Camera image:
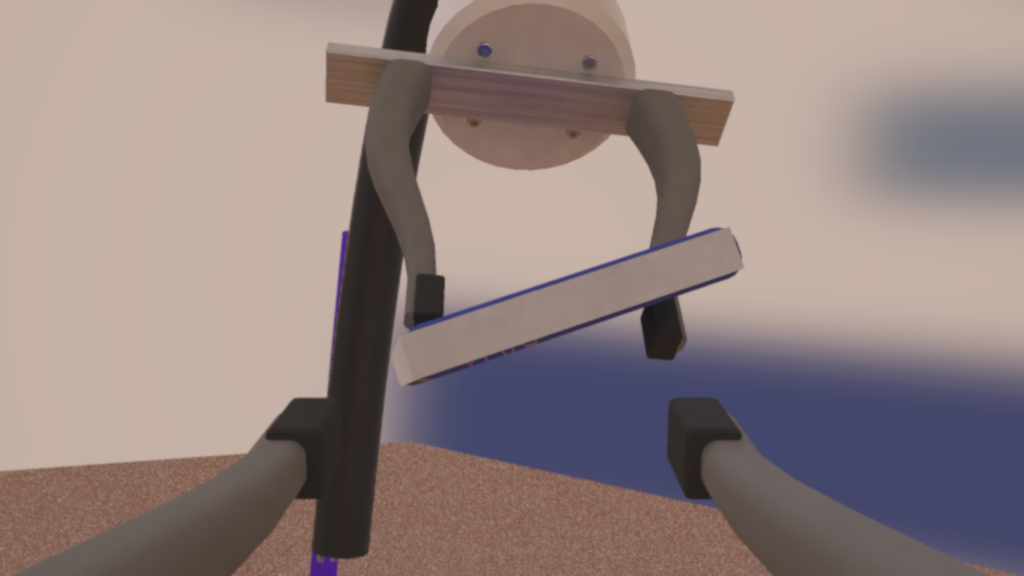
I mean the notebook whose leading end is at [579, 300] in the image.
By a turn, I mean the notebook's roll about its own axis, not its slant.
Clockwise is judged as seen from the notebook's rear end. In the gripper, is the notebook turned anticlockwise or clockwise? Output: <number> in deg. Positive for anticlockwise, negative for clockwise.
-23
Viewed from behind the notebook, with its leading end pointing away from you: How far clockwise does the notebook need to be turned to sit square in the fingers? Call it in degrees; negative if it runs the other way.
-23
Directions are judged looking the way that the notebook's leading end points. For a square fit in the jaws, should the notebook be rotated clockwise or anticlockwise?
anticlockwise
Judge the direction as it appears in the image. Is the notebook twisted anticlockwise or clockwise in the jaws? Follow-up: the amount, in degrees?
anticlockwise, 23°
